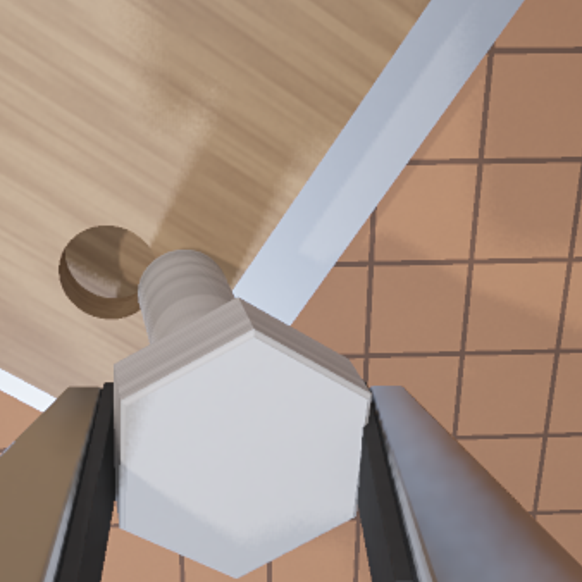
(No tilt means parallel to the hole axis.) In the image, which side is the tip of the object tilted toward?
Left

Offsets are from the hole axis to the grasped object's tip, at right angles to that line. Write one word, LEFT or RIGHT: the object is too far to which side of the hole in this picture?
RIGHT

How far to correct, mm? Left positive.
9.3 mm
